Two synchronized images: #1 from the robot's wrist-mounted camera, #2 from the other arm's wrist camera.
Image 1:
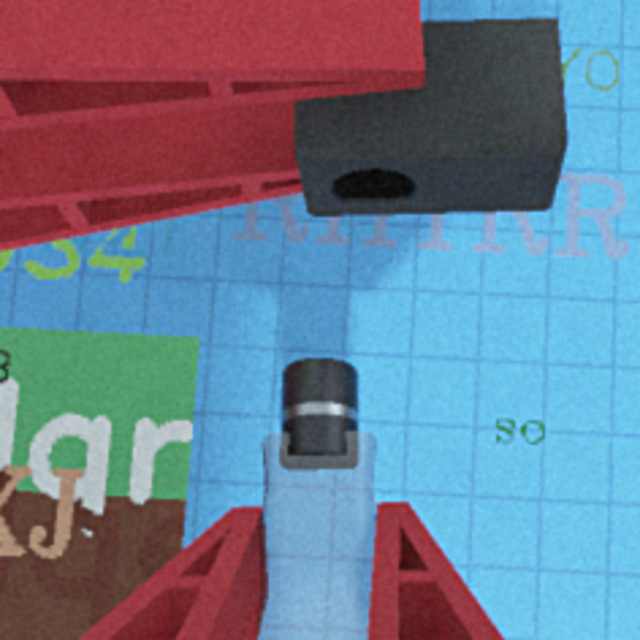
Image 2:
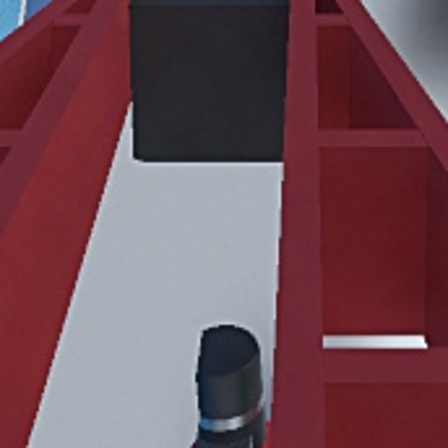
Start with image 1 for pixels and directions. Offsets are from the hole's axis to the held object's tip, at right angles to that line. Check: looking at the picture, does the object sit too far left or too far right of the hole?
Too far left
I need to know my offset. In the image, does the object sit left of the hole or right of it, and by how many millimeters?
Left of it, 7 mm
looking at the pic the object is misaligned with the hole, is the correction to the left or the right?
to the right
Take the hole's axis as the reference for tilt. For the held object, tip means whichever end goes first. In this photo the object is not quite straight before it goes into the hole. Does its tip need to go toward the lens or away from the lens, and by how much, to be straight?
Toward the lens, 4°
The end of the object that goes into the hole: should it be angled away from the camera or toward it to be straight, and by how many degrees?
Toward the camera, 4°
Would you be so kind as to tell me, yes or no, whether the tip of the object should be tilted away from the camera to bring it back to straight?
No
